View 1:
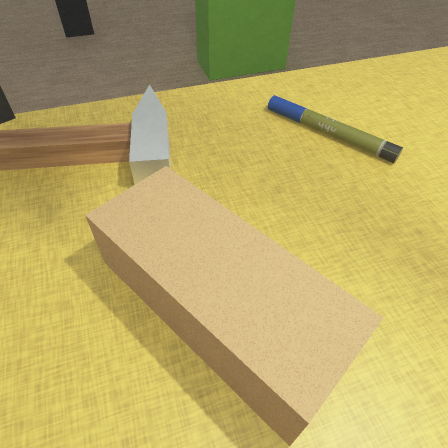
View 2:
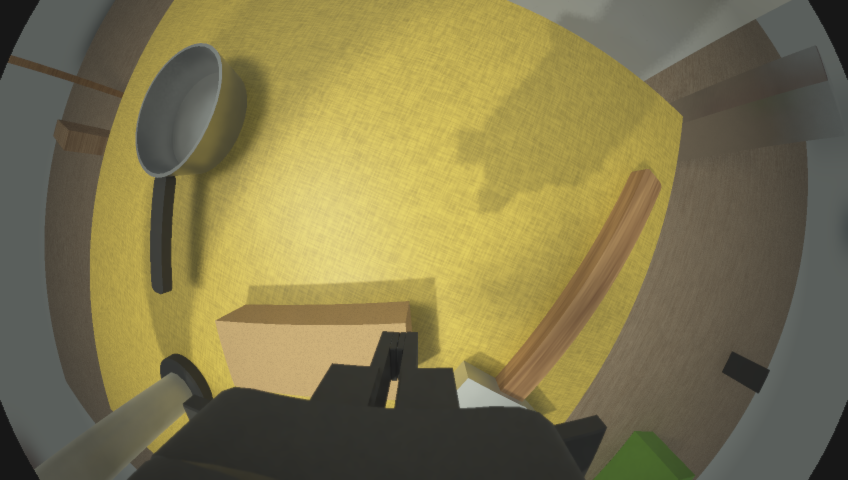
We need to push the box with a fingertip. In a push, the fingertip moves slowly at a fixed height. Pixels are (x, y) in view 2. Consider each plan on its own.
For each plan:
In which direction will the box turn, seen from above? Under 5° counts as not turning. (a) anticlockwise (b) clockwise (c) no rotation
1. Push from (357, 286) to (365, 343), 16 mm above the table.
b
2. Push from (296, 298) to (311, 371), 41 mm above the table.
c
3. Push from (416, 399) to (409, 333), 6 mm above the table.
a
